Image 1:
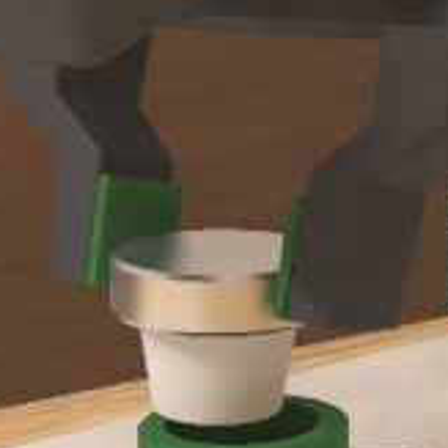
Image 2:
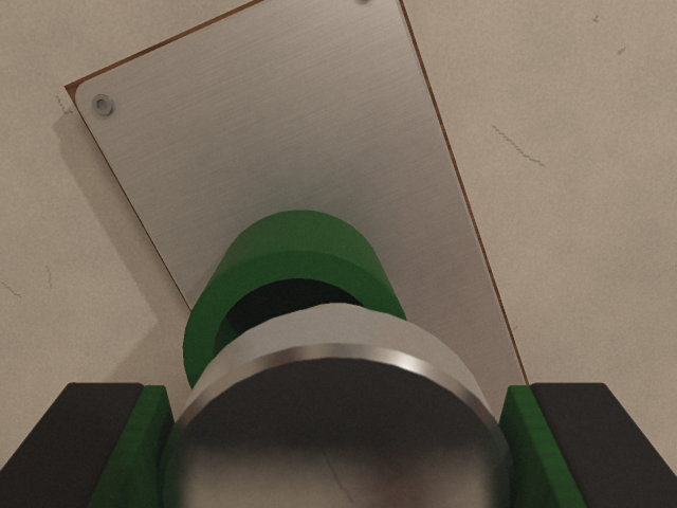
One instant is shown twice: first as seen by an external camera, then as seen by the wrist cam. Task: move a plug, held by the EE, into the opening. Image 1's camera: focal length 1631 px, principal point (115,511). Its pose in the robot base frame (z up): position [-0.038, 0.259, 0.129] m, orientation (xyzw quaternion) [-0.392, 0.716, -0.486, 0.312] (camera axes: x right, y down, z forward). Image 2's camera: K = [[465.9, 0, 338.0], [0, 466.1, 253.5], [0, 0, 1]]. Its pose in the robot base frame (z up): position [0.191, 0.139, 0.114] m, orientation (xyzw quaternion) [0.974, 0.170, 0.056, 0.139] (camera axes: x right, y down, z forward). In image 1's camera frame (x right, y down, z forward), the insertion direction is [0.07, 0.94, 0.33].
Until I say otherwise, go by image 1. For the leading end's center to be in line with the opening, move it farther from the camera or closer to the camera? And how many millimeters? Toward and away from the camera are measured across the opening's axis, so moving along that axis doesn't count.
4.7 mm closer

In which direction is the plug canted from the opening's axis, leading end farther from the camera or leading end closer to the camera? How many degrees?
1.9° farther

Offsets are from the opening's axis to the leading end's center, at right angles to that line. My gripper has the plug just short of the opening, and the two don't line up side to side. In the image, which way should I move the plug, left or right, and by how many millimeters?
Right, 4.4 mm

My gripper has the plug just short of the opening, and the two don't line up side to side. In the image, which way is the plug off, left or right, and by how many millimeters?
Left, 4.4 mm

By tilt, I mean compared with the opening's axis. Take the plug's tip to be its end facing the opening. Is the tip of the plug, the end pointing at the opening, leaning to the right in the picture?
No
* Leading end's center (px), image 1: (217,404)
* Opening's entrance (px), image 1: (242,421)
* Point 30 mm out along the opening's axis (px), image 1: (235,259)
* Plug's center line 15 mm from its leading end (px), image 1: (217,326)
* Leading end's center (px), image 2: (337,369)
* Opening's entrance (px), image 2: (299,357)
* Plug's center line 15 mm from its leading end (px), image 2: (336,427)
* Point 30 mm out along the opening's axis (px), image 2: (293,497)
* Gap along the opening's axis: 2.1 mm
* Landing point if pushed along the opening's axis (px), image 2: (336,362)
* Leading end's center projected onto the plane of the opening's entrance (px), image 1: (218,415)

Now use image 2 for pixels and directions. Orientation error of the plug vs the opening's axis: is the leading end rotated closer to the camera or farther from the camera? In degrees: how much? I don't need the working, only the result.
0.1° closer
